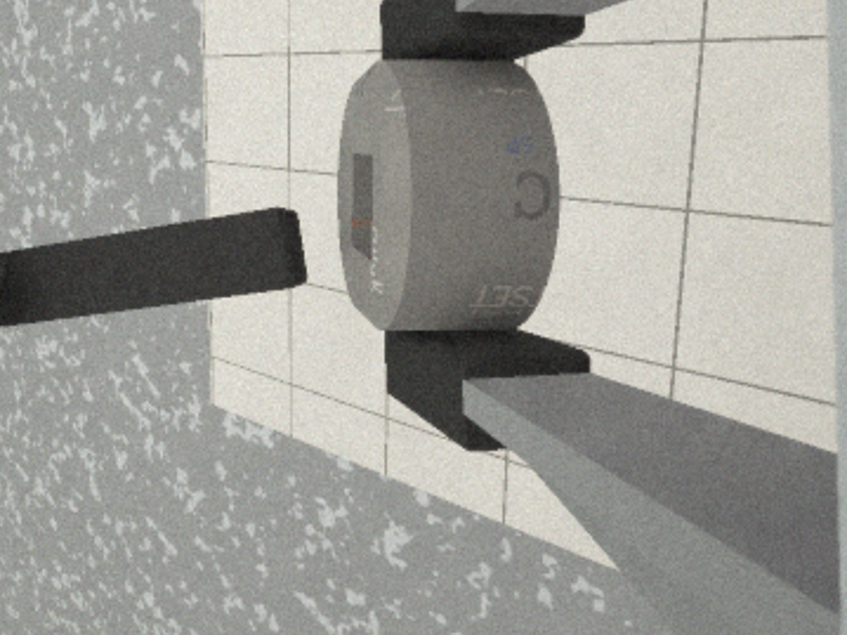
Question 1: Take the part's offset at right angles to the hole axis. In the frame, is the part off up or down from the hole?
down

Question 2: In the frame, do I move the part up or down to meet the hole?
up

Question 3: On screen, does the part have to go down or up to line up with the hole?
Up

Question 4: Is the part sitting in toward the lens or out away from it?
out

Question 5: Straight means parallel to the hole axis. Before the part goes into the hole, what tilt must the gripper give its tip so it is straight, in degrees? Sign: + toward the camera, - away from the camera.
-17°

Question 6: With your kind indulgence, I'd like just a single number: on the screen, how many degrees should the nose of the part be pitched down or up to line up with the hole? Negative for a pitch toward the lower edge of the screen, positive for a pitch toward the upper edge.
-9°

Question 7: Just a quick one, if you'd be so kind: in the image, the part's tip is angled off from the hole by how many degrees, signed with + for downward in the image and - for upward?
-9°

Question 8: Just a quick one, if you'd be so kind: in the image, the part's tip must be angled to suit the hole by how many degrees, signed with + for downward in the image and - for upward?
+9°
